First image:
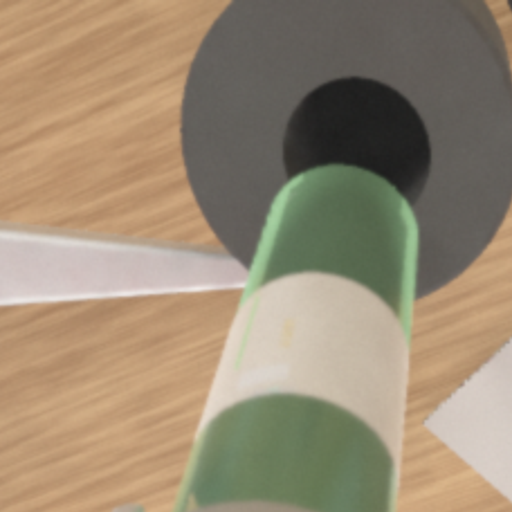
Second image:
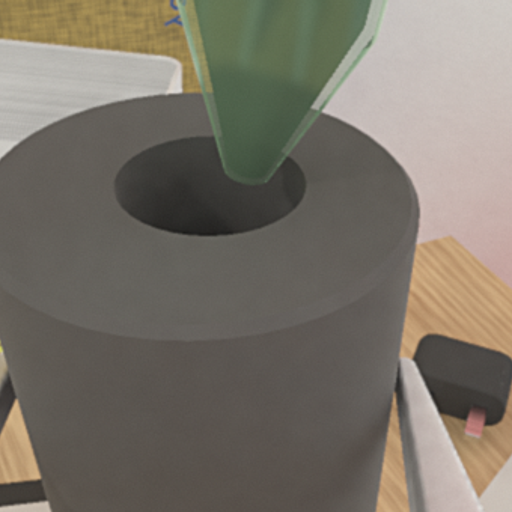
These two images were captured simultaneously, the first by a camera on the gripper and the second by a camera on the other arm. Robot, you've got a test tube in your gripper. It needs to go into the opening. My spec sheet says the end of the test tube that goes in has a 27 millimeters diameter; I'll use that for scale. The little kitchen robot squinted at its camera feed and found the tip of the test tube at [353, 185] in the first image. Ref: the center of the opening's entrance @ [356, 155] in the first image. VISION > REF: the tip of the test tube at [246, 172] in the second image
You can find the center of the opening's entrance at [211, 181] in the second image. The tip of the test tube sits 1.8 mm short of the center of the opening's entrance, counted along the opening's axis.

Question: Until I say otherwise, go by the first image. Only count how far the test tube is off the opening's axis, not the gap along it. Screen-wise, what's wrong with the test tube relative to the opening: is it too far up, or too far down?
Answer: It's too far down on the screen.
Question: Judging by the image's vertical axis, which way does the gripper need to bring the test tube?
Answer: Up
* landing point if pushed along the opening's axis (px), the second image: [247, 183]
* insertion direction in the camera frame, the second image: [-0.05, 0.73, 0.68]
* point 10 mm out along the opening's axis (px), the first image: [352, 165]
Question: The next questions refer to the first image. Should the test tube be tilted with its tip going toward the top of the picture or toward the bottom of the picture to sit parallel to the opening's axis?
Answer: down
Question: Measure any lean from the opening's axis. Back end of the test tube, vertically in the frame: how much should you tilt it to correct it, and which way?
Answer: 10.6°, up
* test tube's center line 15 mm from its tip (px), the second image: [265, 76]
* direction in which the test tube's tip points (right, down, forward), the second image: [-0.23, 0.73, 0.64]
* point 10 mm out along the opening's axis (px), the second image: [207, 119]
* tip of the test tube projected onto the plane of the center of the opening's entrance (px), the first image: [354, 183]
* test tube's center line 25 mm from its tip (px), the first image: [342, 241]
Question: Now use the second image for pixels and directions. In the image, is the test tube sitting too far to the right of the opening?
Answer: Yes
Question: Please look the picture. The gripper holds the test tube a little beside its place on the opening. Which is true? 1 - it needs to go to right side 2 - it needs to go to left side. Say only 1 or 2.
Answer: 2
